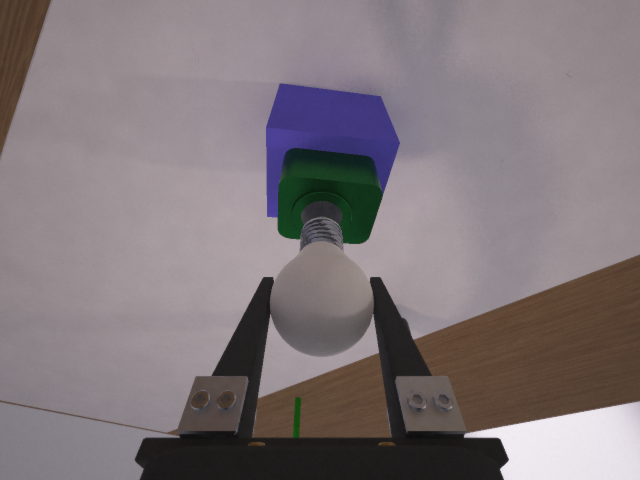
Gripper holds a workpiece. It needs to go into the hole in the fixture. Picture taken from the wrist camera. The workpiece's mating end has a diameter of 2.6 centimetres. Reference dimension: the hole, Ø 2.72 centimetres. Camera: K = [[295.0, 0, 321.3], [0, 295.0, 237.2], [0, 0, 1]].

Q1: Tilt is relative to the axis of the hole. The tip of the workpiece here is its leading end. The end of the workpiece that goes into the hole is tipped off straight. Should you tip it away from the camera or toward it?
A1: toward
